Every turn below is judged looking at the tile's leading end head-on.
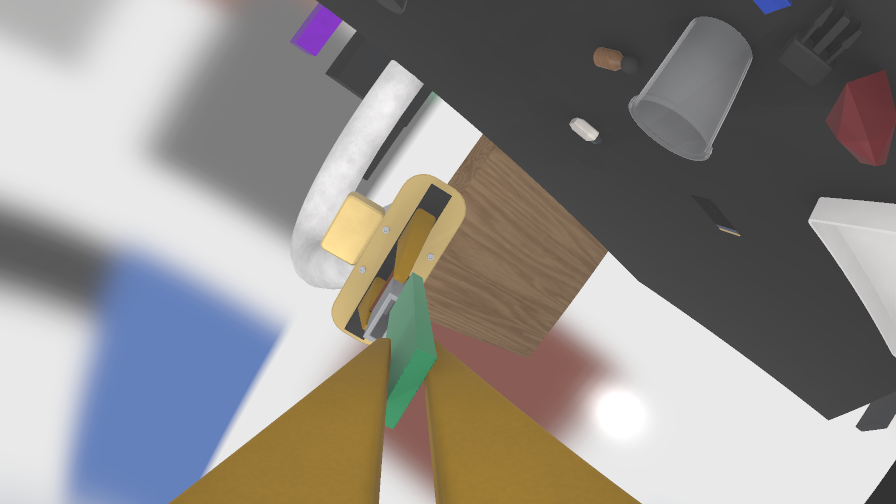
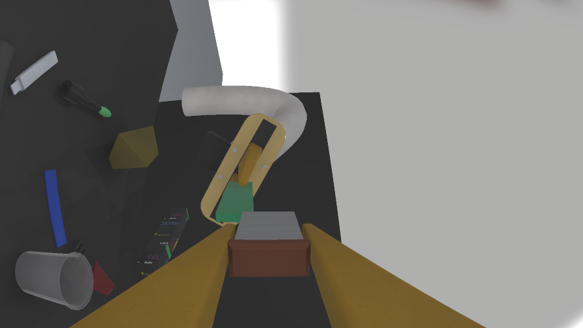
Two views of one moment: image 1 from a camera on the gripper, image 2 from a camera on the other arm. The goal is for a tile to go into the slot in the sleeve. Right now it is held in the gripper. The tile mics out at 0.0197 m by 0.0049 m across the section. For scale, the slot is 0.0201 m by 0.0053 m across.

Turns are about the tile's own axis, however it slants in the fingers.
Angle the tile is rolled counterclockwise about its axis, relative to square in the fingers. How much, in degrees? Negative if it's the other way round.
+27.7
